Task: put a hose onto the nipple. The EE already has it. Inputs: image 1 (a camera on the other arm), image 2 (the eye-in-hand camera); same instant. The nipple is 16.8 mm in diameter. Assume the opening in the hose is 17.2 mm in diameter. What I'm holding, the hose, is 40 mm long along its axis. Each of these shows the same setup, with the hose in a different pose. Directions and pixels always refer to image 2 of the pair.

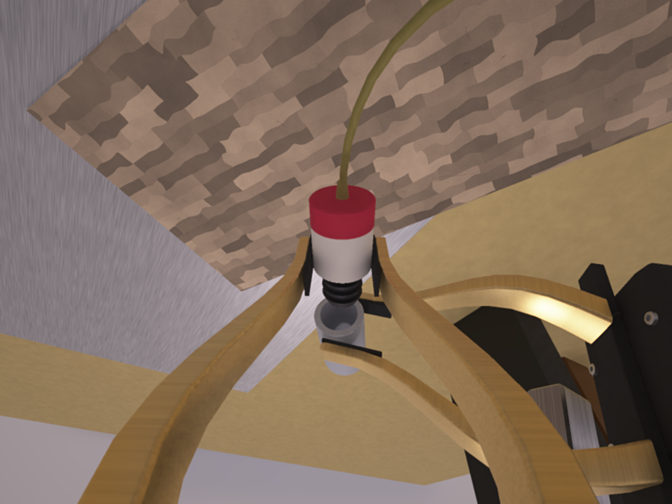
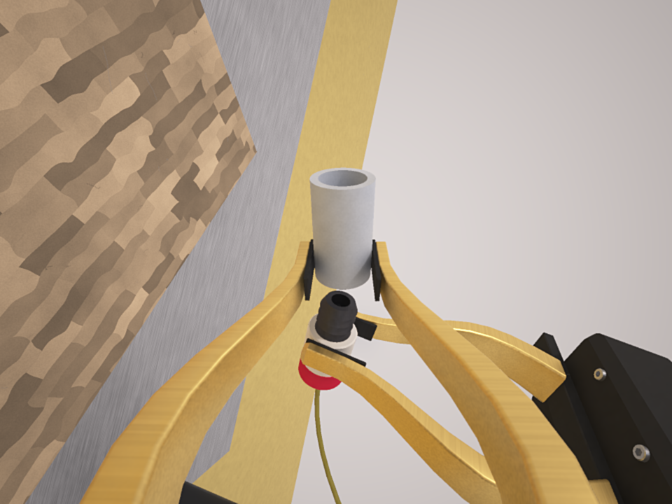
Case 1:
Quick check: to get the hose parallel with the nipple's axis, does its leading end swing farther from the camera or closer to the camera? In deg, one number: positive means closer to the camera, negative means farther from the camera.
3
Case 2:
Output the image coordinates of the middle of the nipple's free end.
x=340, y=300

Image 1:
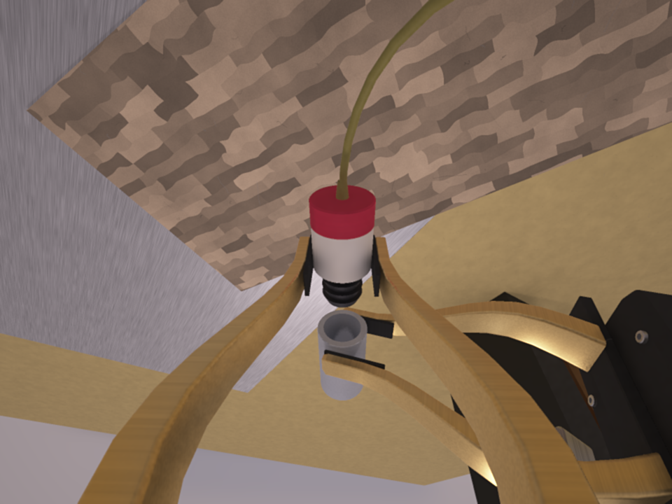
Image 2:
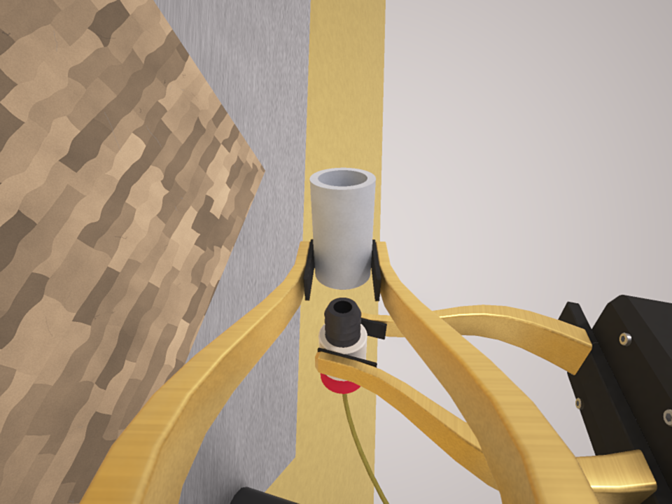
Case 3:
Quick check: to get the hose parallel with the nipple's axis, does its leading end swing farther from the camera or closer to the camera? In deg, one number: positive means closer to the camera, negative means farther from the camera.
0
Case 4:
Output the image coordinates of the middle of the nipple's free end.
x=342, y=306

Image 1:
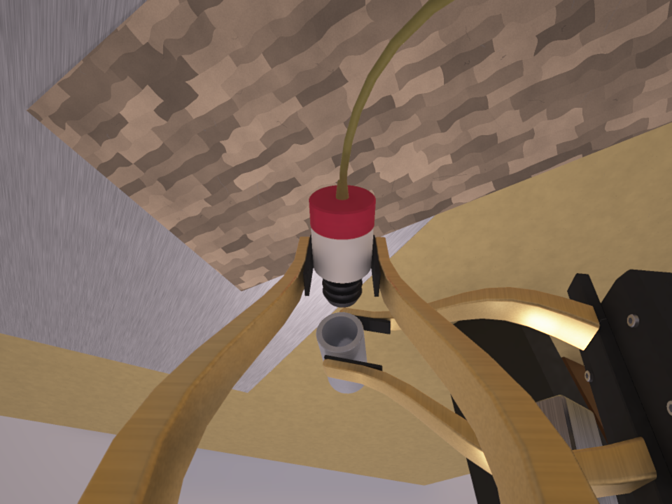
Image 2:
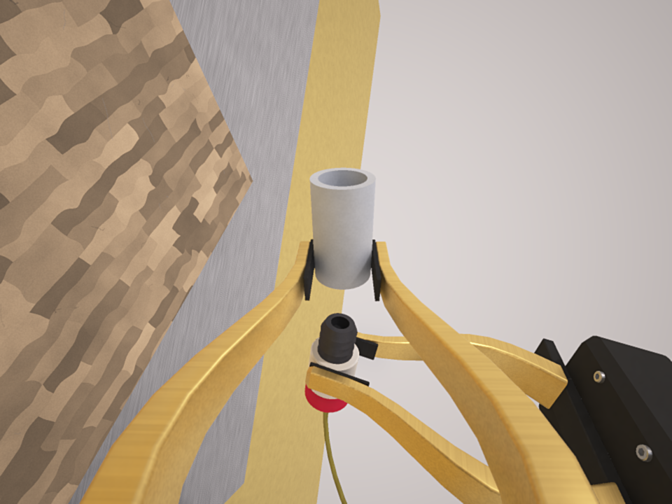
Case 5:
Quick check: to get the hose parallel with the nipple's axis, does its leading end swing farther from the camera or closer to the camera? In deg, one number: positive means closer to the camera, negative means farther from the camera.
5
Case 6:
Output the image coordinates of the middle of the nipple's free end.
x=340, y=322
